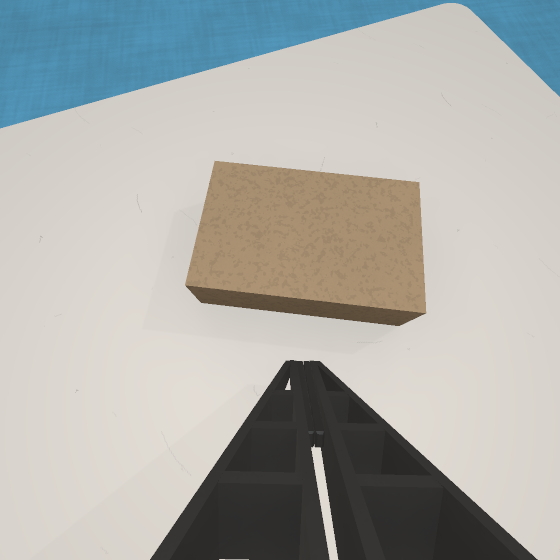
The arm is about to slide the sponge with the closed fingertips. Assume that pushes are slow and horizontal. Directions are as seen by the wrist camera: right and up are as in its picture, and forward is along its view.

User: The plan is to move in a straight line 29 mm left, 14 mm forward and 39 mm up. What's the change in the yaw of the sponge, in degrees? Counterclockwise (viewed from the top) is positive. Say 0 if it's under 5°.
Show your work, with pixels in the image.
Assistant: The push goes from (302, 366) to (232, 264).
In the image, it goes mostly up.
The center of mass is at (307, 244). Projected to the push's height, it's at (308, 240).
The push's line passes left of the center of mass.
Pushing up, left of the center of mass, turns it clockwise.
Answer: -18

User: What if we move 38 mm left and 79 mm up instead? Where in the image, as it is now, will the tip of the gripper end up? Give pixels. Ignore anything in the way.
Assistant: (200, 156)

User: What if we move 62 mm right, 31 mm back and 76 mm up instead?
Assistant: (541, 119)
